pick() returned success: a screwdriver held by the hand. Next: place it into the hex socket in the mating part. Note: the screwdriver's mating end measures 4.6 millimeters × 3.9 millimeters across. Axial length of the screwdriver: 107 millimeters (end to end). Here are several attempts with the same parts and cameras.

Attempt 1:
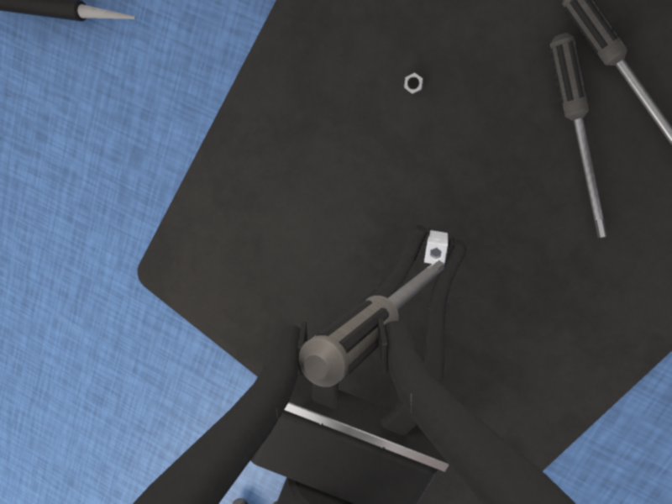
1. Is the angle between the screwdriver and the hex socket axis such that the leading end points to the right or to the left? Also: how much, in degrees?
right, 14°

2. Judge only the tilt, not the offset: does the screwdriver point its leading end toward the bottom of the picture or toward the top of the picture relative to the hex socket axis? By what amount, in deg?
down, 2°

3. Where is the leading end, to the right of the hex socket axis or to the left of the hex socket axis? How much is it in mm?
right, 1.4 mm

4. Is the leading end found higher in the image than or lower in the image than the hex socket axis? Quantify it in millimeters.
lower, 1.5 mm

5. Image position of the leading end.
(439, 265)

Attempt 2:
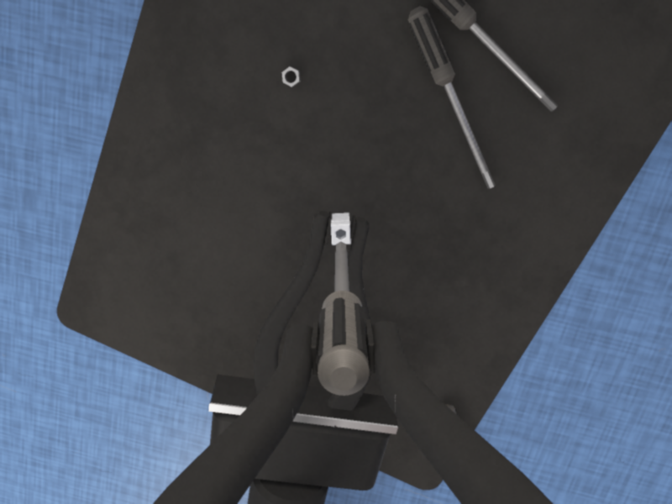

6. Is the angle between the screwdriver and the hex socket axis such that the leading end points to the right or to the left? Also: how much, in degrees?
0°

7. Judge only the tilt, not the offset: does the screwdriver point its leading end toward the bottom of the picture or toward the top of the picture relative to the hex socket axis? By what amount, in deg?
0°

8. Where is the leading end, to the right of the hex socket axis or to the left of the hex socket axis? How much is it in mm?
0.0 mm

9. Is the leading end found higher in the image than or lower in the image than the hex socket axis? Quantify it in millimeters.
0.0 mm

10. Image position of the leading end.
(341, 246)

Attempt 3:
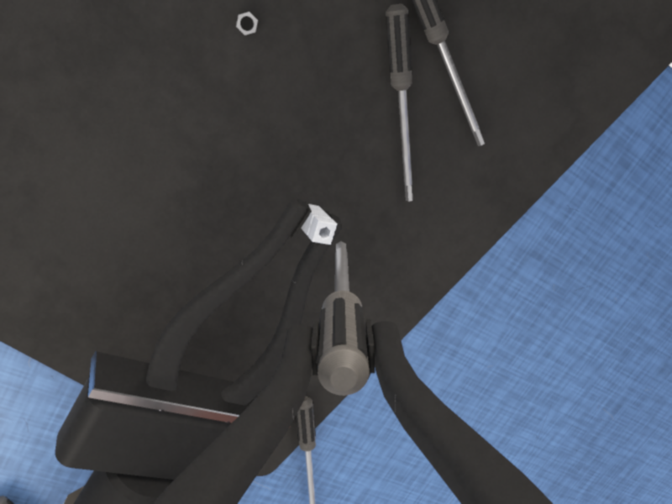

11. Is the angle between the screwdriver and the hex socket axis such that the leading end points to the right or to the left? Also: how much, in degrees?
right, 20°

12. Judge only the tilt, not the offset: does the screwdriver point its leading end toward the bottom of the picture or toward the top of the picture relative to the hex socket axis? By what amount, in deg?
down, 8°

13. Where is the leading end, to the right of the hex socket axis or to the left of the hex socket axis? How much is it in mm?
right, 5.9 mm

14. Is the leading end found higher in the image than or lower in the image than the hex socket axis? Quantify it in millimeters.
lower, 5.6 mm

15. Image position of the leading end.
(341, 246)

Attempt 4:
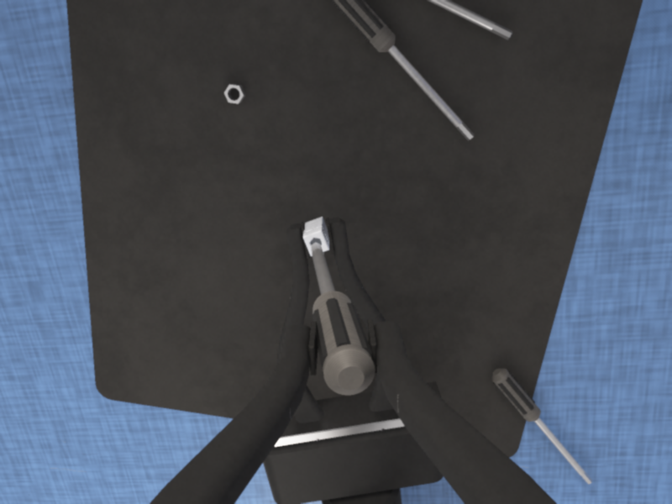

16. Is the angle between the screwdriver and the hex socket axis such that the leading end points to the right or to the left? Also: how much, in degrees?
left, 5°

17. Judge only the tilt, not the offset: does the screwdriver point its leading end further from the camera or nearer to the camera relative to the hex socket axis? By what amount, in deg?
further, 2°

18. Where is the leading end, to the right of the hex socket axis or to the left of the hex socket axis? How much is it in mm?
right, 0.1 mm

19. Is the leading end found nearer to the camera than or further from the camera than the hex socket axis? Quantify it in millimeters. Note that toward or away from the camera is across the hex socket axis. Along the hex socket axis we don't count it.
nearer, 0.1 mm

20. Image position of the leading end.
(315, 247)

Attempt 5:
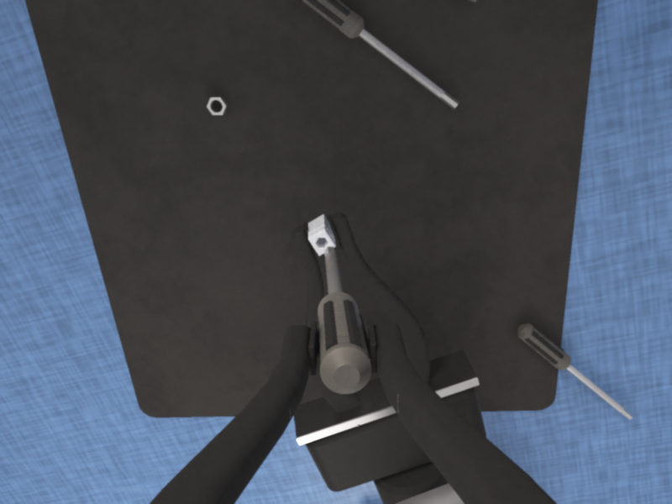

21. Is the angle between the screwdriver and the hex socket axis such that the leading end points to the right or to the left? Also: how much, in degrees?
0°

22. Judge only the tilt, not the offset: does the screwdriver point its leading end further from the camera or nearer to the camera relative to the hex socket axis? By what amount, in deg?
further, 5°

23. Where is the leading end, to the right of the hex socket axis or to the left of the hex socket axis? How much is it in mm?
right, 3.0 mm

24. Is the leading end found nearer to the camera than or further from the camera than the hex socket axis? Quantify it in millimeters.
0.0 mm

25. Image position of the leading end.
(330, 251)

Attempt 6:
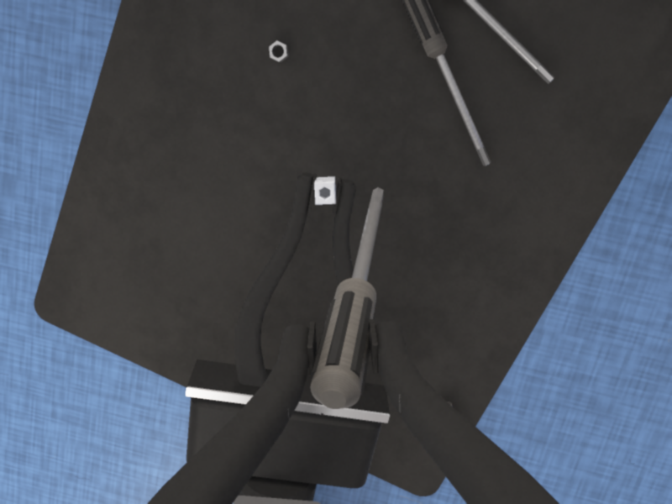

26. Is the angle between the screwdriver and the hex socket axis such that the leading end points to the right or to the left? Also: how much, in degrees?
right, 9°

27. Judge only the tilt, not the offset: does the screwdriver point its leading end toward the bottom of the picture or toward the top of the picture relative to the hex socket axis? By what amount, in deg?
up, 19°

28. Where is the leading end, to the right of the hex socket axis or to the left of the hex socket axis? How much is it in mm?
right, 20.6 mm

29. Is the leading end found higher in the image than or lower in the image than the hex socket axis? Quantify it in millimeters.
higher, 1.8 mm

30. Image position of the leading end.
(378, 192)

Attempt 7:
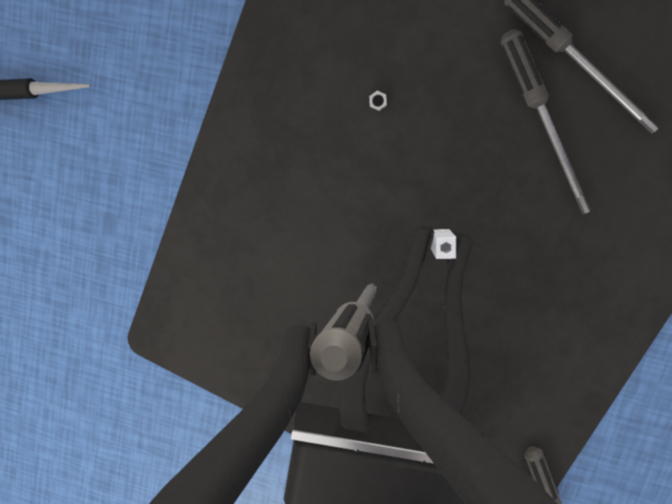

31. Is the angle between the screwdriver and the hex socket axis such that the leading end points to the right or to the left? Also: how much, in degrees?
right, 4°

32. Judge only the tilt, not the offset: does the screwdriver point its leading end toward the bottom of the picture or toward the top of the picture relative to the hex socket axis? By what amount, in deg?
down, 6°

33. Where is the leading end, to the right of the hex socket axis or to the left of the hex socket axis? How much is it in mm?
left, 30.3 mm

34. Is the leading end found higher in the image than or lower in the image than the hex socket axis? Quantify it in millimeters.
lower, 15.3 mm

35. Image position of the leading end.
(371, 289)

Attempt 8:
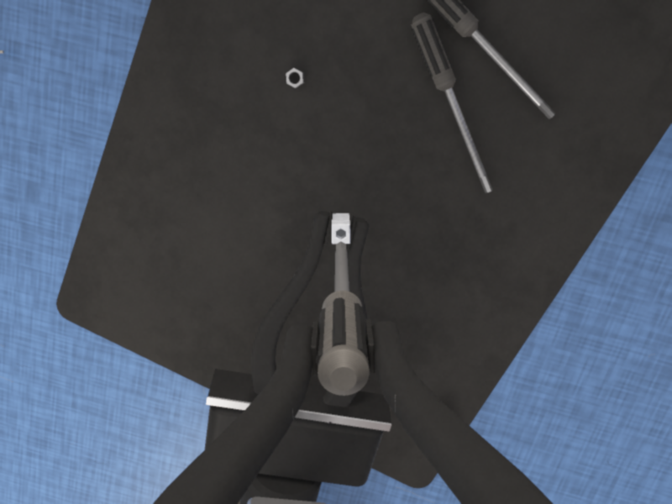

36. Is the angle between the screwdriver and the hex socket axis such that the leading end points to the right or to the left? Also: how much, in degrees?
0°

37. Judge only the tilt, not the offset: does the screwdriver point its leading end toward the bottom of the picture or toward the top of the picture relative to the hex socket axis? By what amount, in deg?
0°

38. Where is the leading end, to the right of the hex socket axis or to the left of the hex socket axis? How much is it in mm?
0.0 mm

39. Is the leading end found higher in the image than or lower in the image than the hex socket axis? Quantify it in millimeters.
higher, 1.3 mm

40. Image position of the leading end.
(341, 246)
